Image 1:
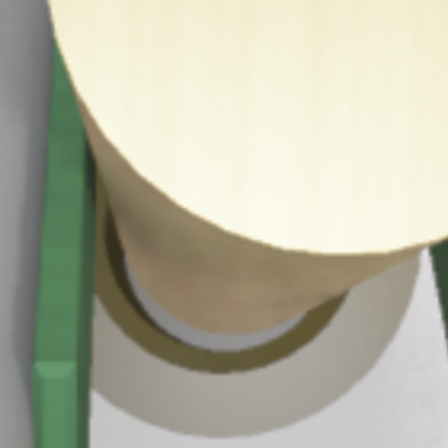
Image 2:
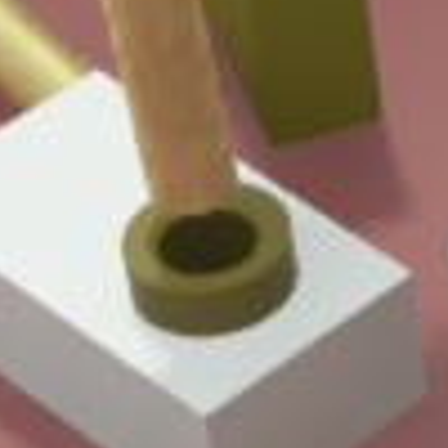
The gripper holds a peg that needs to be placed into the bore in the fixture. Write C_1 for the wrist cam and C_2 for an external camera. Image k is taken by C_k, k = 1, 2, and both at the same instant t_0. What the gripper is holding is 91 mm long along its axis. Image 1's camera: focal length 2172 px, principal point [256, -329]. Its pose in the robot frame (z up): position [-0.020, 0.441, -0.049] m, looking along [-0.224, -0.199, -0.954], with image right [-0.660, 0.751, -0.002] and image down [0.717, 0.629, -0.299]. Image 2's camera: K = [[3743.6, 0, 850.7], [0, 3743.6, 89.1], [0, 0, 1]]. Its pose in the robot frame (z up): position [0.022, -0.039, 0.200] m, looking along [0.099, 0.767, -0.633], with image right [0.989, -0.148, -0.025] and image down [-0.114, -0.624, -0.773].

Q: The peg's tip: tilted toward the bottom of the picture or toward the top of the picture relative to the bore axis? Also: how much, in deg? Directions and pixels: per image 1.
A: 0.8 deg down

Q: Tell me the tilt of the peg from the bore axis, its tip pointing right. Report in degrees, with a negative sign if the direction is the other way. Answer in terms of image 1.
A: -2.3

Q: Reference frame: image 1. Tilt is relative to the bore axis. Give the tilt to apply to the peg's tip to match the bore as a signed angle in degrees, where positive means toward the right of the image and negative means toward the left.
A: +2.3°
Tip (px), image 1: [234, 215]
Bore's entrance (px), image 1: [222, 225]
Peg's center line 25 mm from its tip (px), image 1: [247, 181]
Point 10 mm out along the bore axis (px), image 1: [219, 216]
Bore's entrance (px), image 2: [206, 235]
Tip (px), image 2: [193, 185]
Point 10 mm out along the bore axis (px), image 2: [198, 189]
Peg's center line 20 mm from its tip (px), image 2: [171, 89]
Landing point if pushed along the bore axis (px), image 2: [202, 233]
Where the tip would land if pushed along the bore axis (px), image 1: [235, 224]

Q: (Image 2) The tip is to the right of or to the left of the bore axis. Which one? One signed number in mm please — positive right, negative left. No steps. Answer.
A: -1

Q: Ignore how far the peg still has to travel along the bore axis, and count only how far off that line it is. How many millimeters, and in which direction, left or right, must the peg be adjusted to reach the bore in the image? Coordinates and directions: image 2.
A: 1 mm, right

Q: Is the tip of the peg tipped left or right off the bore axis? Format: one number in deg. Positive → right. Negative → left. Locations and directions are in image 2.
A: 2.0
